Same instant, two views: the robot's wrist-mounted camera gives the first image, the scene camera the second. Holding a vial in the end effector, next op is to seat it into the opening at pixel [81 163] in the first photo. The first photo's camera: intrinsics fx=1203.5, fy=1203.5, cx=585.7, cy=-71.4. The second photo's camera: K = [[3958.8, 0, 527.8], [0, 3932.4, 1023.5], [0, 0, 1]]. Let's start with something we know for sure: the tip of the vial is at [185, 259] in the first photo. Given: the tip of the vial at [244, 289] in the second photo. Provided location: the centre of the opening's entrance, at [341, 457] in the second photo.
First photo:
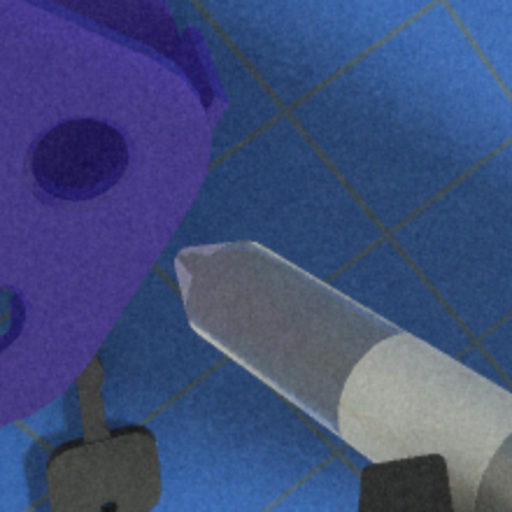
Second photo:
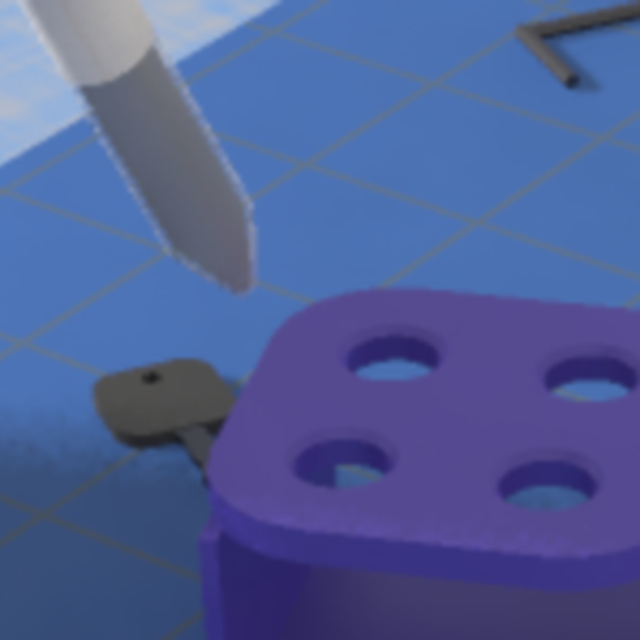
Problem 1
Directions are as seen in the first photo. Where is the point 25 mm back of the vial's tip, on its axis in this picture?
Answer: [280, 321]
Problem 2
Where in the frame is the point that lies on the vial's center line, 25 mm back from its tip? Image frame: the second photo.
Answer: [174, 167]
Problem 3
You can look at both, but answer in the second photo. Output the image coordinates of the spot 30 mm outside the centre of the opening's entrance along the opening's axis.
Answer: [332, 285]
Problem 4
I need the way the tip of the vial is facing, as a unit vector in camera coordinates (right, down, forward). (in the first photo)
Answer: [-0.74, -0.16, 0.66]
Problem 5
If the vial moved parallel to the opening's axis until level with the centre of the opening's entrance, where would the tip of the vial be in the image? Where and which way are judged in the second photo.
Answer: [257, 466]
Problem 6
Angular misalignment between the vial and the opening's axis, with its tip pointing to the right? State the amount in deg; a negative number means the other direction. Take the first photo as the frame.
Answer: -23.2
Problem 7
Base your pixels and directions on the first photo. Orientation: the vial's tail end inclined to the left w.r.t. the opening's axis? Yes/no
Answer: No
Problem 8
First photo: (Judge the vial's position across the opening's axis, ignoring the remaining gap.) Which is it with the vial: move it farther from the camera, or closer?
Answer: Move it closer to the camera, 3.6 mm.
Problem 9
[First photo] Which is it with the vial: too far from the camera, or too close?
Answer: Too far from the camera, 3.6 mm.
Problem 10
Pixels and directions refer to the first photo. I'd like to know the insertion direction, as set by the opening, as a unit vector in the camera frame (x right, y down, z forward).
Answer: [-0.41, -0.28, 0.87]
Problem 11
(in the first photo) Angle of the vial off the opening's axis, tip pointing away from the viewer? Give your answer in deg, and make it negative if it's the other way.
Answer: 2.5
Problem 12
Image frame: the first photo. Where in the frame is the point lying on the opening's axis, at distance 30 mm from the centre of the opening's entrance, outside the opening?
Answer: [91, 257]
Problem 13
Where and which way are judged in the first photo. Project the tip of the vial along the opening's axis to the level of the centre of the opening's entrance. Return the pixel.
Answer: [163, 165]
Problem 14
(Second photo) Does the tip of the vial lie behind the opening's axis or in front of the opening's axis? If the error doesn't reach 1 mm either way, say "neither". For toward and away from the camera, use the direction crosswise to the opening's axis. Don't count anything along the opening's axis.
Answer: In front
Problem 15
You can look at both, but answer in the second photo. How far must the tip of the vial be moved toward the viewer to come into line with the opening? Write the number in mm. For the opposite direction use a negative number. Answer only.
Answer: -1.3
